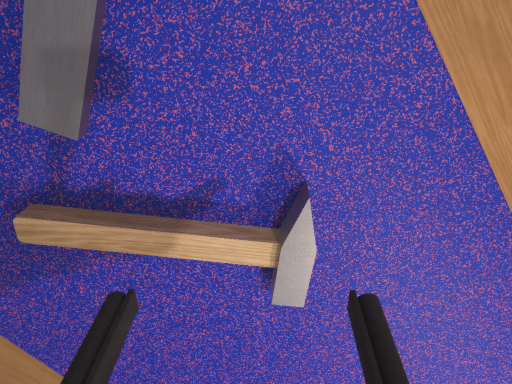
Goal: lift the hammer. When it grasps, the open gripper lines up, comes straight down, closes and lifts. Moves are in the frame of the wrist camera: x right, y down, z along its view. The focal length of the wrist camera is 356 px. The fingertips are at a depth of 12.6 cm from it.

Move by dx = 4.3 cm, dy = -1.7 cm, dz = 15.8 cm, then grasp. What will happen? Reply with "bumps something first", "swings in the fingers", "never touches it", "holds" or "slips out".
swings in the fingers
